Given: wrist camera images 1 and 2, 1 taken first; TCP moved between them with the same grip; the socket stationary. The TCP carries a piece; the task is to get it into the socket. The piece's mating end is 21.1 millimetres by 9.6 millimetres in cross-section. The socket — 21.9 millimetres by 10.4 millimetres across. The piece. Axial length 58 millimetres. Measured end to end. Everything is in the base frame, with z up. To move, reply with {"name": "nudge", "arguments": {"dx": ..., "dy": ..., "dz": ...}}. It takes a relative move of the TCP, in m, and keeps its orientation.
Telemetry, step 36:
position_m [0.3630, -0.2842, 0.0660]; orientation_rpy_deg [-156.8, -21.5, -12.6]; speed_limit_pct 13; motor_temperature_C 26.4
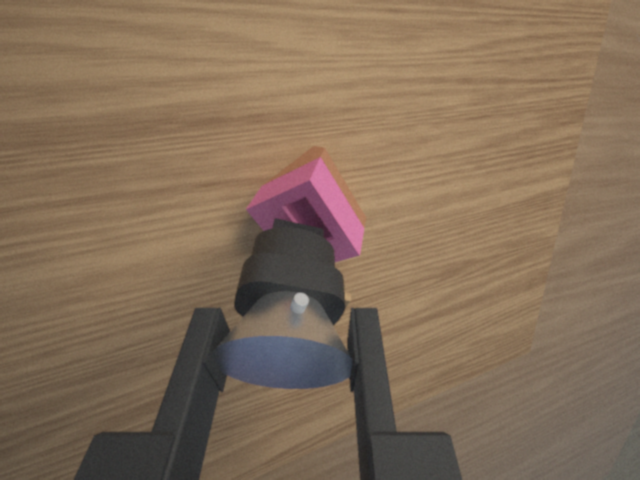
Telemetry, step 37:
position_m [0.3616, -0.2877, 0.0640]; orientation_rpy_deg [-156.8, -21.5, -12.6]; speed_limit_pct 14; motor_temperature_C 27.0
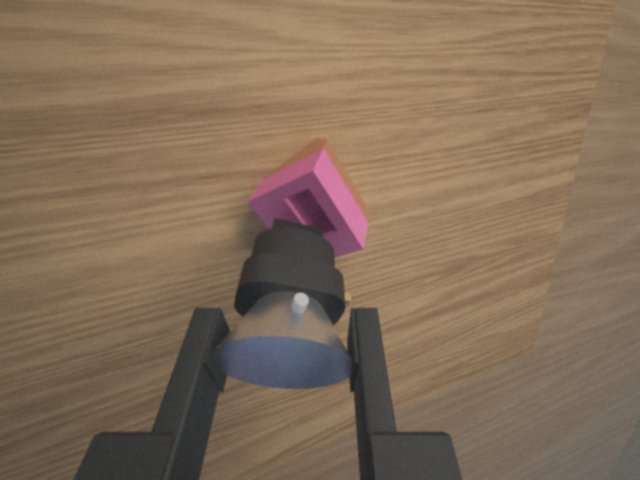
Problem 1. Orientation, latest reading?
[-156.8, -21.5, -12.6]
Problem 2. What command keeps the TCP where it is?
{"name": "nudge", "arguments": {"dx": 0.0000, "dy": 0.0000, "dz": 0.0000}}
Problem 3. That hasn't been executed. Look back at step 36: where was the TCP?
[0.3630, -0.2842, 0.0660]
